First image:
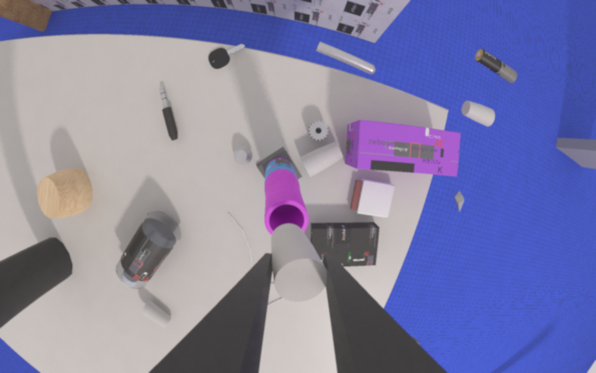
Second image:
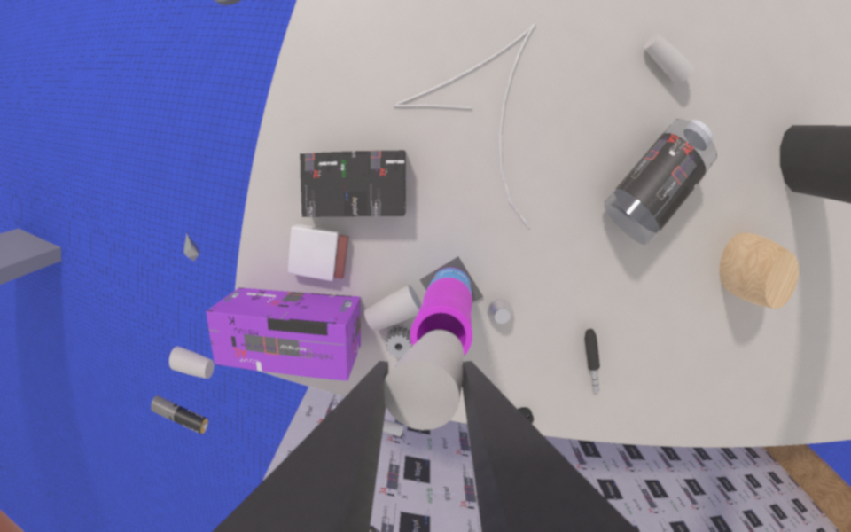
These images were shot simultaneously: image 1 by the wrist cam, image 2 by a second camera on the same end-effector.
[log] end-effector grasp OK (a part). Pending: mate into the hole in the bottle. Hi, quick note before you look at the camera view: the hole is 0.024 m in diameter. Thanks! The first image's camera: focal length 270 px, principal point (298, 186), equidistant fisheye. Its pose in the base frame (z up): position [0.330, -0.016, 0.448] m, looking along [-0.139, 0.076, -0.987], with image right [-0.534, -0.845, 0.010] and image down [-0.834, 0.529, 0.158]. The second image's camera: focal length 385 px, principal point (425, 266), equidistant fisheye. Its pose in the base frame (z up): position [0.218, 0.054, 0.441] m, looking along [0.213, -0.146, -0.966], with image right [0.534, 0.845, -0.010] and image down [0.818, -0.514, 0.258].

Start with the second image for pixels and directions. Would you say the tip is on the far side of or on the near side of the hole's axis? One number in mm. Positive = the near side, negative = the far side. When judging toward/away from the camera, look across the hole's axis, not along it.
+0.7
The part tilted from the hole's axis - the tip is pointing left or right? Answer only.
Right
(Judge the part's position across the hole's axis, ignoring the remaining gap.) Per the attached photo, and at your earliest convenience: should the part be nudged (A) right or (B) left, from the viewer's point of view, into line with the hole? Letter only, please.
B
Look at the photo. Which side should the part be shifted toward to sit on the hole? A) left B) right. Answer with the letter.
A
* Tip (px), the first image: (287, 238)
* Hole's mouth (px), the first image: (286, 220)
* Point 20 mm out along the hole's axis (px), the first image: (288, 234)
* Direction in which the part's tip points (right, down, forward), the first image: [-0.18, -0.29, 0.94]
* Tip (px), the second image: (440, 352)
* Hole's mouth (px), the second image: (441, 336)
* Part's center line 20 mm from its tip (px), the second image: (432, 370)
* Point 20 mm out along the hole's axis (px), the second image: (438, 350)
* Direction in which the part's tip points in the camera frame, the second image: [0.18, -0.12, 0.98]
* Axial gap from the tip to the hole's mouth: 24.6 mm
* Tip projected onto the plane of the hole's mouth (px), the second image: (443, 335)
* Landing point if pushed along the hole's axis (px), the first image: (285, 221)
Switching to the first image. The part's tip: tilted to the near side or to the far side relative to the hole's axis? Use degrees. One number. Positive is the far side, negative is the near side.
-1
